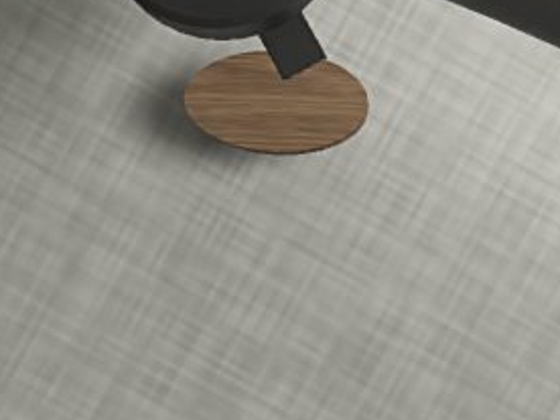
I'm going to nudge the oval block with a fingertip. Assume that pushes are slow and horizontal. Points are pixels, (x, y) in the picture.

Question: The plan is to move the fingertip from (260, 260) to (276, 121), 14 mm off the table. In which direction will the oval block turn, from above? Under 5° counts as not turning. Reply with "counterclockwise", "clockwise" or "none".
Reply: none
